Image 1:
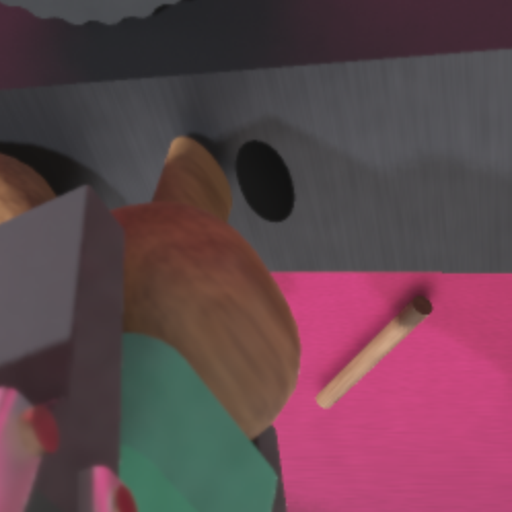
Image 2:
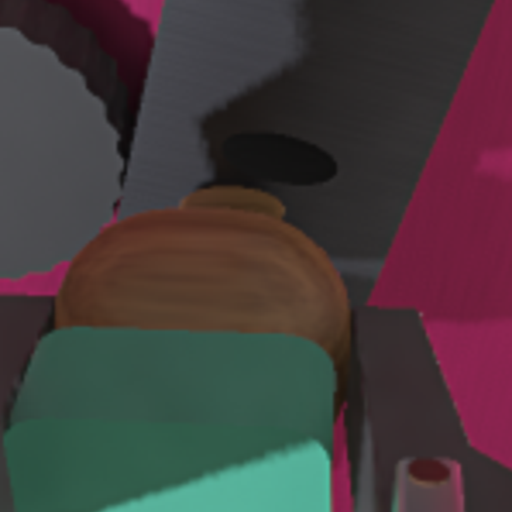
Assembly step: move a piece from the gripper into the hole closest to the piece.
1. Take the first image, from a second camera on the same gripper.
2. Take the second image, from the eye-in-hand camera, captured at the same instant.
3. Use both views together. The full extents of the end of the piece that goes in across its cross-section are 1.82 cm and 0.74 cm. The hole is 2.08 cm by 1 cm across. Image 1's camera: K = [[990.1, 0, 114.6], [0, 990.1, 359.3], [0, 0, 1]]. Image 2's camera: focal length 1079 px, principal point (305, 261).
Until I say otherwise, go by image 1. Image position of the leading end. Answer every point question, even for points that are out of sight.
(203, 172)

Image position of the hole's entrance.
(265, 183)

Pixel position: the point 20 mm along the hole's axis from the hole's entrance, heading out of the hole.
(243, 269)

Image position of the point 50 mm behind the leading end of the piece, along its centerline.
(130, 401)

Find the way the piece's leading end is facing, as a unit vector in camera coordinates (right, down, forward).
[0.26, -0.78, 0.57]

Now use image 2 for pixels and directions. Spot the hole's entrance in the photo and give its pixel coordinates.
(280, 158)

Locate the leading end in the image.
(232, 204)

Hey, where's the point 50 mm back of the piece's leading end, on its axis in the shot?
(194, 404)

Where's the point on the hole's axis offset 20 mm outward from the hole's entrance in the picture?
(278, 228)

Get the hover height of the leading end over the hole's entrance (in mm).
3.2 mm

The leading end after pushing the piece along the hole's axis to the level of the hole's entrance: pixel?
(232, 193)

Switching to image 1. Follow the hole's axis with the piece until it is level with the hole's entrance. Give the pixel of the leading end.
(207, 160)

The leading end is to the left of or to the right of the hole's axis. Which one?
left

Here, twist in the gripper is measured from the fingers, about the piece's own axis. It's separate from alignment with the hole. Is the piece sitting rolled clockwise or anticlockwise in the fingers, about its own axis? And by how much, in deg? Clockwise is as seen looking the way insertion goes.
anticlockwise, 3°

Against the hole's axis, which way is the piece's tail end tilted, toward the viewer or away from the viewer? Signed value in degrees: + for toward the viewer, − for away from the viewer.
4

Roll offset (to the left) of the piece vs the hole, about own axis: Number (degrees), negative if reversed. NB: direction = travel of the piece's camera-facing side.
16

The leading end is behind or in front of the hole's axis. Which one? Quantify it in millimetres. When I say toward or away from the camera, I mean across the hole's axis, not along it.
in front, 2.0 mm

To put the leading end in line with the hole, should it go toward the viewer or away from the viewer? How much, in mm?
away, 2.0 mm
